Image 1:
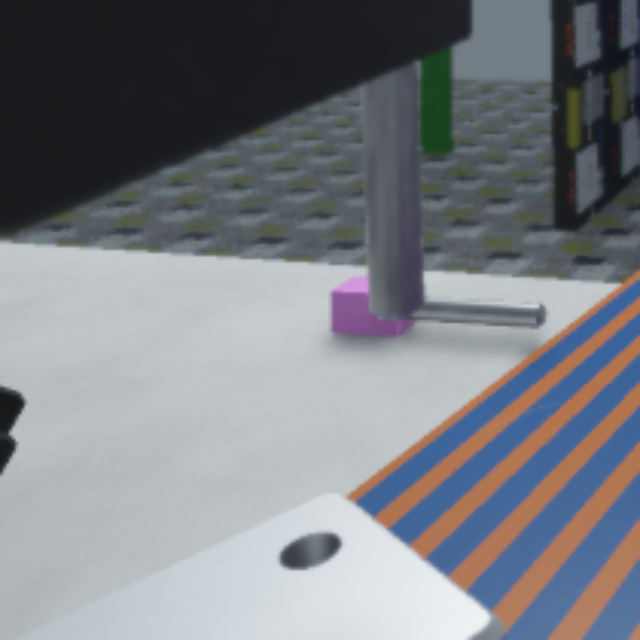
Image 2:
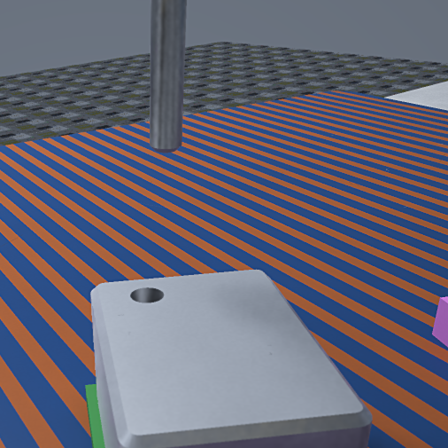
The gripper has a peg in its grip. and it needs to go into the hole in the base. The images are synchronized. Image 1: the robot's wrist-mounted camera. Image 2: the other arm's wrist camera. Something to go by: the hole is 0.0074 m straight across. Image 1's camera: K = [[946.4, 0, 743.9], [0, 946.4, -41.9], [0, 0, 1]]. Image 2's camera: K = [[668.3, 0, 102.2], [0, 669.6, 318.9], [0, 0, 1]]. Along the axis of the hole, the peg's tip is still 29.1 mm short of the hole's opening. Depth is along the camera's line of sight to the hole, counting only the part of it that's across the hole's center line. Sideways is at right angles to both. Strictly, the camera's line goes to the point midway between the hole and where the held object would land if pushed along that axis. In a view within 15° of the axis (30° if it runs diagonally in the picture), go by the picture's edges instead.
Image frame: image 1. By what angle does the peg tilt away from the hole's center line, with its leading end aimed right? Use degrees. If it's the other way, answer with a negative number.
+1
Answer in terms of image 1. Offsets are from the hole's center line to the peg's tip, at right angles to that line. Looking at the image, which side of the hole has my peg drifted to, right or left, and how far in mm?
Right, 11 mm
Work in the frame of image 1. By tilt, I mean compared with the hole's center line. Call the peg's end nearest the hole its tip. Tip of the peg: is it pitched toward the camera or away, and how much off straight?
Away, 2°
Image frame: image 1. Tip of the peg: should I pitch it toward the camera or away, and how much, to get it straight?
Toward, 2°
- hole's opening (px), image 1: (310, 550)
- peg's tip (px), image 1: (397, 313)
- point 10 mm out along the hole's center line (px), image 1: (309, 472)
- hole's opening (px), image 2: (147, 295)
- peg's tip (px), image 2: (165, 149)
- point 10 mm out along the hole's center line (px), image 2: (146, 253)
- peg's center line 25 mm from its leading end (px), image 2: (168, 20)
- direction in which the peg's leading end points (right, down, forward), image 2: [0.03, 0.86, 0.51]
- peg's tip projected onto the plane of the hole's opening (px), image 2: (165, 275)
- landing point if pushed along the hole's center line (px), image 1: (401, 534)
